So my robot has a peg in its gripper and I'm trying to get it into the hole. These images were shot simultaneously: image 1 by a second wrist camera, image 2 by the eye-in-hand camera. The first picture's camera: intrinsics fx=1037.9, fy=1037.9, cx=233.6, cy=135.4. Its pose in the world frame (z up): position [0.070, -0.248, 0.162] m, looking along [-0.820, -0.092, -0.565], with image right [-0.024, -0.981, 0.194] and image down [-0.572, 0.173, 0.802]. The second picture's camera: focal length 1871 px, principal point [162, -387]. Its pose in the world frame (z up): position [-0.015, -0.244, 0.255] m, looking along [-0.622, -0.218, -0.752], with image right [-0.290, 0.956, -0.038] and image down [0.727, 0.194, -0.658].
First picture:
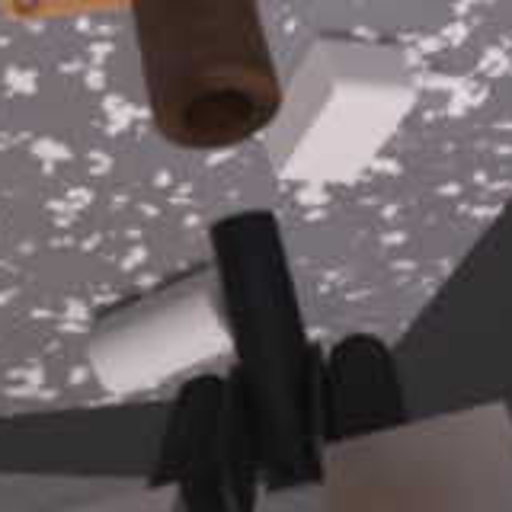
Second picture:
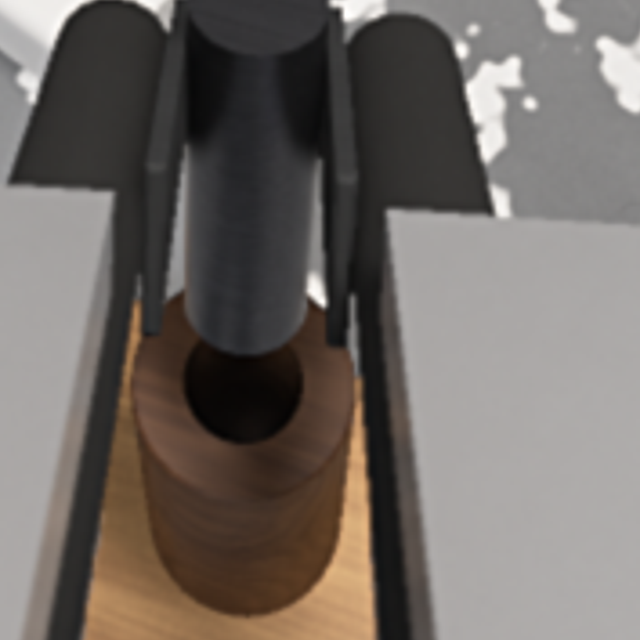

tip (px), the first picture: [242, 223]
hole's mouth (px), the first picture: [218, 111]
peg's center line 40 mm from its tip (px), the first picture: [300, 467]
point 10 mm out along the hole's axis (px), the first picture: [228, 156]
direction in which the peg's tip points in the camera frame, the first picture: [-0.22, -0.90, 0.38]
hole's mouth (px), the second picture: [243, 381]
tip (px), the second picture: [245, 297]
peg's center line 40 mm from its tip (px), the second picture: [257, 21]
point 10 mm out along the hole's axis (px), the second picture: [242, 347]
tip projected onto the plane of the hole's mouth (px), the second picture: [246, 383]
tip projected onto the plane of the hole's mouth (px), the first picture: [215, 111]

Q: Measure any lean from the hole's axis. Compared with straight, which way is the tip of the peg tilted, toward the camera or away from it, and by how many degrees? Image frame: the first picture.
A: Toward the camera, 12°

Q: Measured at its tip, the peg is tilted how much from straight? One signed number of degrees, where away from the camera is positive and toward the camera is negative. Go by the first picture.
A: -12°
